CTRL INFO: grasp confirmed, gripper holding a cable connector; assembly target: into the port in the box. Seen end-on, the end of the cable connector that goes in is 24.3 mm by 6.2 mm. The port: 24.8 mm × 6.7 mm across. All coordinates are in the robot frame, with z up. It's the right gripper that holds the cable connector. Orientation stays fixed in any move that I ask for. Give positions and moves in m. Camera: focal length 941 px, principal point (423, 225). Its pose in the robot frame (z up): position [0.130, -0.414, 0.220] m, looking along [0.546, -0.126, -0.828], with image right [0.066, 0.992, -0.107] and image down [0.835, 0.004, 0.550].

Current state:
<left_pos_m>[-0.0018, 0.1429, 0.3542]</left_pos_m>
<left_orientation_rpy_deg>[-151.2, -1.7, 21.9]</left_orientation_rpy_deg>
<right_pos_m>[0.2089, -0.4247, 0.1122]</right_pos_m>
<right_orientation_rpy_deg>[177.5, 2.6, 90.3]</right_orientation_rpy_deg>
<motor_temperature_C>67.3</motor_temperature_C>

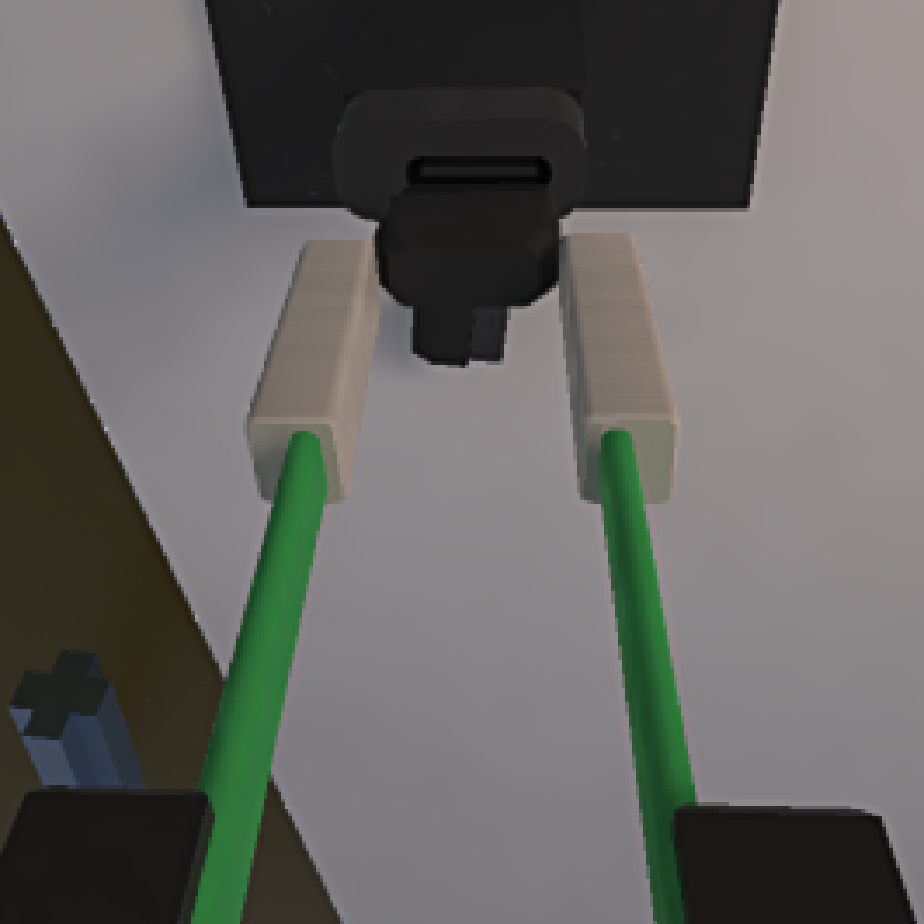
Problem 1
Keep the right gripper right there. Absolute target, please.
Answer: [0.2089, -0.4247, 0.1122]
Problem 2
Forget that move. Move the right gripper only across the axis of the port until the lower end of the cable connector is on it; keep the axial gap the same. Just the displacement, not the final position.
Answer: [-0.0002, 0.0001, 0.0000]
